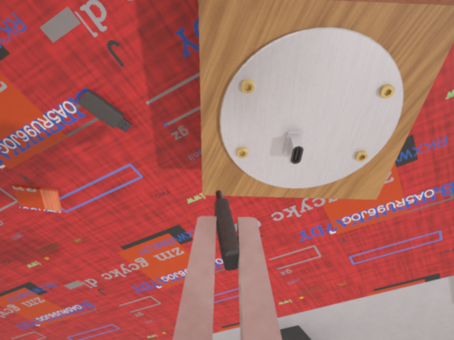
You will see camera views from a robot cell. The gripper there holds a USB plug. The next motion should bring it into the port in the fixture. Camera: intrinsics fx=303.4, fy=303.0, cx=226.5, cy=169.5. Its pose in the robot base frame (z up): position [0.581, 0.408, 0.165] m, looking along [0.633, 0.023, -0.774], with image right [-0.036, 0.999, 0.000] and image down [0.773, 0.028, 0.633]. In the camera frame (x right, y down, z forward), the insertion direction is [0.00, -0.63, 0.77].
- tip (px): [218, 197]
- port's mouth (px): [296, 155]
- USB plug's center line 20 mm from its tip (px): [226, 234]
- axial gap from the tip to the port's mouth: 31.5 mm
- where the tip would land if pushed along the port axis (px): [219, 152]

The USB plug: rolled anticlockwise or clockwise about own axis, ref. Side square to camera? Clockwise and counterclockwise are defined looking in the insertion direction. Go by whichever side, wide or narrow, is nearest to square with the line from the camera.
clockwise

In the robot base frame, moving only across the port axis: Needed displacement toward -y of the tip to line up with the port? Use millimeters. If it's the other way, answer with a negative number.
-38.5

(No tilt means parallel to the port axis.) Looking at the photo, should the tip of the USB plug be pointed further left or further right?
It should be pointed further right.

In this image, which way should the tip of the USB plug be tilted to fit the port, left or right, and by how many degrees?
Right, 10 degrees

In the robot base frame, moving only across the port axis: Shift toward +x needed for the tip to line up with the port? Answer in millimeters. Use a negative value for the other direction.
0.1

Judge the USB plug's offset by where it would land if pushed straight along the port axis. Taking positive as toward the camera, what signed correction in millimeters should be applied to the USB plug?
-8.1 mm

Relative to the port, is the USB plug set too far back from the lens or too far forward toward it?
Too far forward toward the lens, 8.1 mm.

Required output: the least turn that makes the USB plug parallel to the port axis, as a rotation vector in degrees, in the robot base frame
[9, 2, 0]

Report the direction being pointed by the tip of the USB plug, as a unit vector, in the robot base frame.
[0.03, -0.16, -0.99]

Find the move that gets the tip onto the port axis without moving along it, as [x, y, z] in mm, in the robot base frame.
[0.1, 38.5, 0.0]

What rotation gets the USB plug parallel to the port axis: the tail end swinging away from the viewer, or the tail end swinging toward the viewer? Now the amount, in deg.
0 degrees
